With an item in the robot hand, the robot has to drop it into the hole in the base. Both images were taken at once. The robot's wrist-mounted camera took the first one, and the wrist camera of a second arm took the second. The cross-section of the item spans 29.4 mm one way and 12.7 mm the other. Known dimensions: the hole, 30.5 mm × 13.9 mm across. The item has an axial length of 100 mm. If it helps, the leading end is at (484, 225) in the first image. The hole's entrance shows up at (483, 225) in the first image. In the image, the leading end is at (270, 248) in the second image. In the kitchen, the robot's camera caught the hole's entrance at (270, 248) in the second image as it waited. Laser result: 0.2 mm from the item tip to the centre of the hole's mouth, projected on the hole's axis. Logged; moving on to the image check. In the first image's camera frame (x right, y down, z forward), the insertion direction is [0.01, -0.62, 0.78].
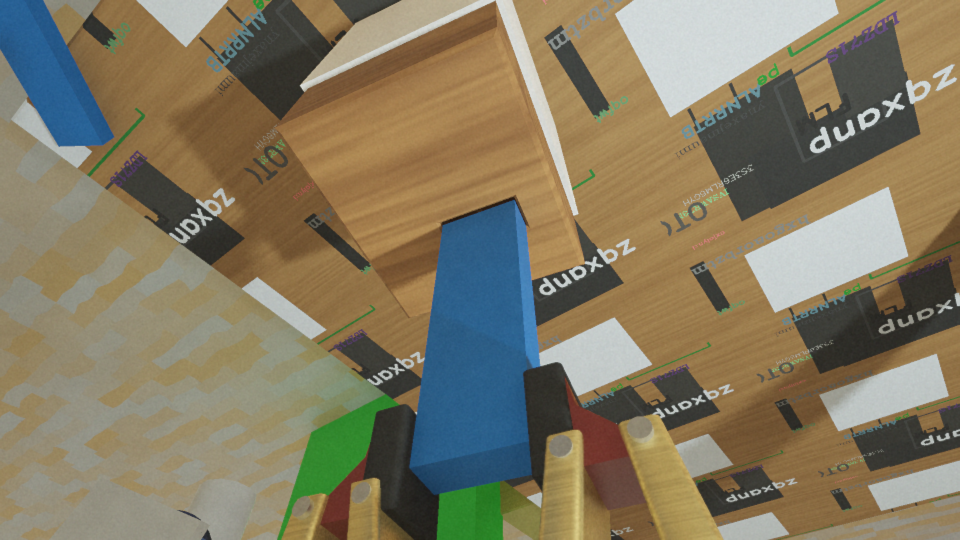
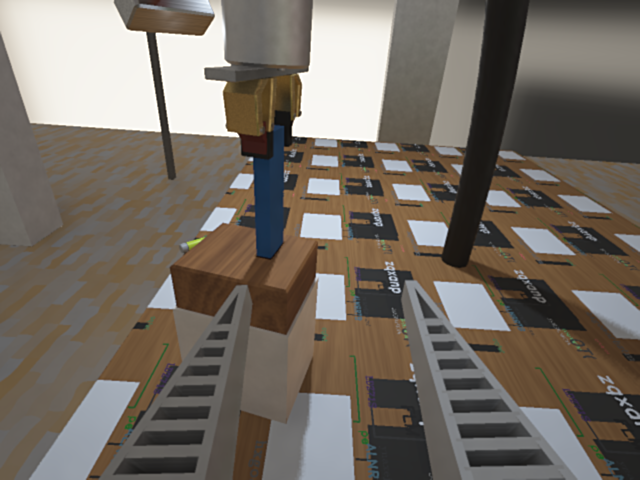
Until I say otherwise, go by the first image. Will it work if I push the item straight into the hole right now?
Yes. It's lined up and straight, so push it straight in.
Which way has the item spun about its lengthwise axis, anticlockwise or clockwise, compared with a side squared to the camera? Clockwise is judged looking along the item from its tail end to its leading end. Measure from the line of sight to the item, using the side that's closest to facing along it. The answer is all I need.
Anticlockwise
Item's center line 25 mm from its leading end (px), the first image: (483, 265)
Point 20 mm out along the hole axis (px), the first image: (482, 256)
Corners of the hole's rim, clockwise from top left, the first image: (439, 224), (514, 197), (526, 226), (454, 251)
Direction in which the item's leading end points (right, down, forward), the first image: [0.02, -0.62, 0.79]
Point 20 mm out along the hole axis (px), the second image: (269, 228)
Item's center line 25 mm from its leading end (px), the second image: (270, 222)
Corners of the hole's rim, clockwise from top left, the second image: (269, 239), (283, 242), (270, 259), (255, 256)
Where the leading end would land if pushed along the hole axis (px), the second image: (270, 248)
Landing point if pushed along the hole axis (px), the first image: (484, 225)
